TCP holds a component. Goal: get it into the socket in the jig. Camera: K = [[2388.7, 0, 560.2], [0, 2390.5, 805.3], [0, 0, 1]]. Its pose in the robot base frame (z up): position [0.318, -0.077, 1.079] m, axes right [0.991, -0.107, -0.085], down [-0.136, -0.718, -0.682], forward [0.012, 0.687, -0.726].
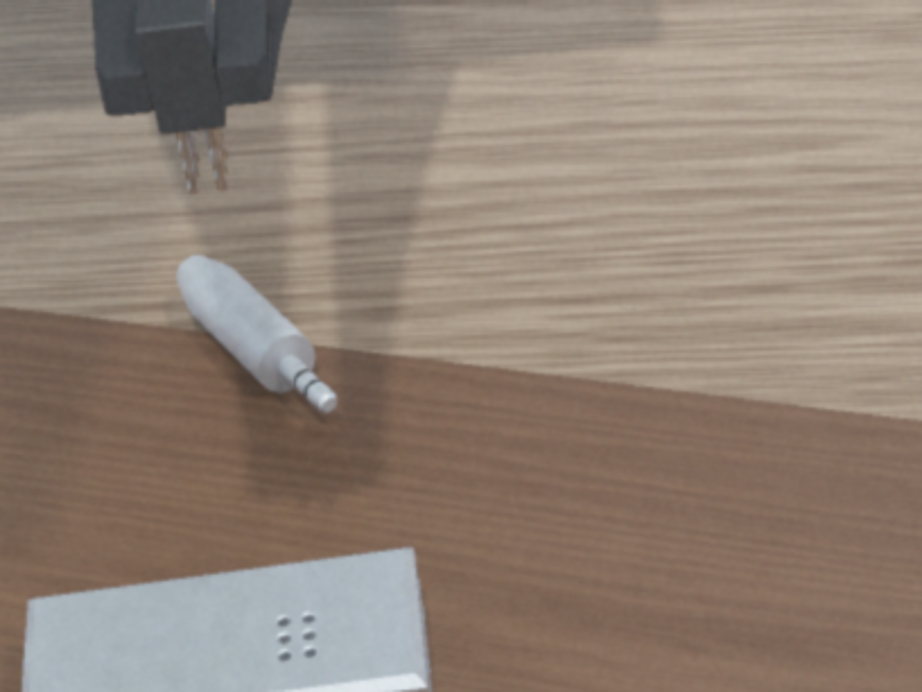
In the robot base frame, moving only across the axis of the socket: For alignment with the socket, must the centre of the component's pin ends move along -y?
yes

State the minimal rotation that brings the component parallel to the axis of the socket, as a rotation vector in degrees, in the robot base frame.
[0, 0, 0]

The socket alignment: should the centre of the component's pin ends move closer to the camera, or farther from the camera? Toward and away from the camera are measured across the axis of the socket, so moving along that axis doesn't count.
closer

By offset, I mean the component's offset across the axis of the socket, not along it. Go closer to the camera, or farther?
Closer.

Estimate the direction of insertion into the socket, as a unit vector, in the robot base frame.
[0.00, 0.00, -1.00]

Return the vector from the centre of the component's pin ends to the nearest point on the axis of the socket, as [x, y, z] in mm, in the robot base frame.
[-0.2, -15.5, 0.0]

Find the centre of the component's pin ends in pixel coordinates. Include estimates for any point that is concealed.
(208, 174)

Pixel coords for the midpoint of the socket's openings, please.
(296, 636)

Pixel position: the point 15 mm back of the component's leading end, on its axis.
(184, 63)

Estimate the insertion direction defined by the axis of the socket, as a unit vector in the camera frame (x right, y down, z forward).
[0.08, 0.68, 0.73]

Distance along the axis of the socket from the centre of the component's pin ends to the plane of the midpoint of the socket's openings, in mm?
63.5 mm

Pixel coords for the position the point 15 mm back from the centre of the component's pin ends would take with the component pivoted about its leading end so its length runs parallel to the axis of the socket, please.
(184, 63)

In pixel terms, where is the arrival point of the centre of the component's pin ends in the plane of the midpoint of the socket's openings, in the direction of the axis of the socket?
(294, 563)
